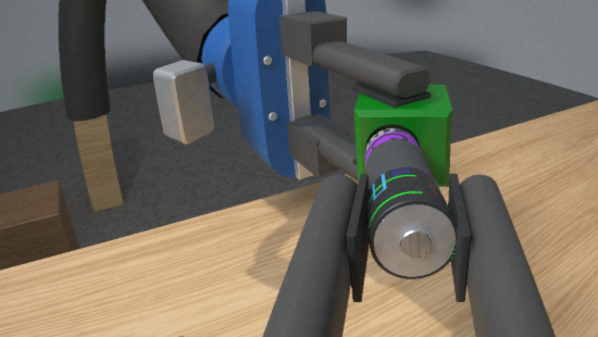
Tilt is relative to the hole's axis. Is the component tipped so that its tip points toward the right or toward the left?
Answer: Its tip points toward the left.

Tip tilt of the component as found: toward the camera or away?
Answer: As found, the tip is tilted 9° away from the camera.

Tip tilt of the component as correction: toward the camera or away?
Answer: As correction, the tip should be tilted 9° toward the camera.
